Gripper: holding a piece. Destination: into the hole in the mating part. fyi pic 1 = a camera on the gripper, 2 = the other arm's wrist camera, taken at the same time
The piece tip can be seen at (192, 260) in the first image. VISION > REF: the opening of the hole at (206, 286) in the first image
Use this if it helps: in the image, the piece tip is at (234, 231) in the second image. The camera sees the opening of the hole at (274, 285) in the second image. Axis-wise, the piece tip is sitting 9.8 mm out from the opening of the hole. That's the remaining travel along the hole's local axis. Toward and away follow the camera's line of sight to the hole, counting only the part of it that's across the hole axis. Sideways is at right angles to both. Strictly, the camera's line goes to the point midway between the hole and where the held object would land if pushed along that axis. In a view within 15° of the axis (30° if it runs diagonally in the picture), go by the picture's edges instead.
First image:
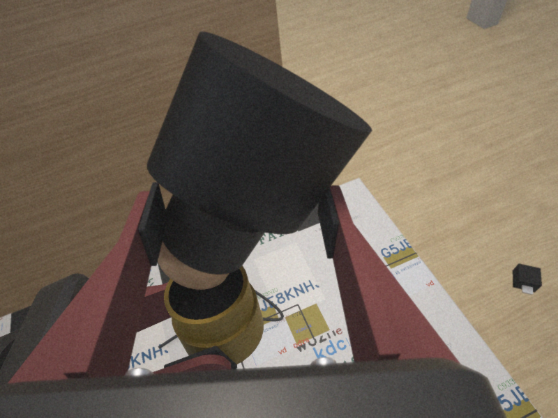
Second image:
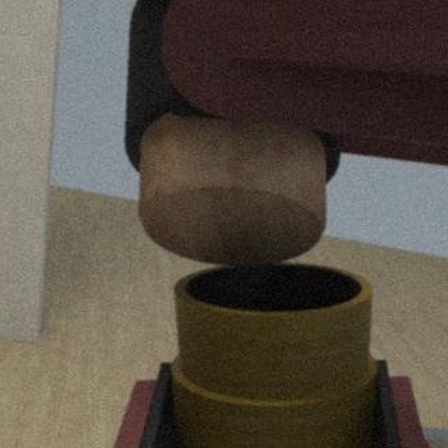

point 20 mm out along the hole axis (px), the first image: (192, 252)
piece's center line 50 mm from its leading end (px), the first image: (249, 161)
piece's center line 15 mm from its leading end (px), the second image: (234, 147)
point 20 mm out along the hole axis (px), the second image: (272, 163)
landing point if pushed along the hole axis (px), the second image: (236, 289)
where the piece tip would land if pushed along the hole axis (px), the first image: (199, 275)
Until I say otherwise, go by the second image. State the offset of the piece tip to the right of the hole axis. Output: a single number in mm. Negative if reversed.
-6.5
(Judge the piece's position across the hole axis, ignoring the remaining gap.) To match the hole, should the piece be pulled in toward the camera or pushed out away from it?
Pushed out
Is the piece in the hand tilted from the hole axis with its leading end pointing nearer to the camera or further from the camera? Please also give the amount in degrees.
nearer, 37.0°
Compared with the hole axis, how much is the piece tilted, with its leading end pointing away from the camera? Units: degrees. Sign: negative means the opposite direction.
-37.0
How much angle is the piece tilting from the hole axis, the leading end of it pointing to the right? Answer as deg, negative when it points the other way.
-1.5
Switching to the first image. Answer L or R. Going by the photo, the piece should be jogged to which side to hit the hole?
R
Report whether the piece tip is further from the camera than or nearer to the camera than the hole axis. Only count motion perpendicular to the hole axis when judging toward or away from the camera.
further
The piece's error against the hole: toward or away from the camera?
Away
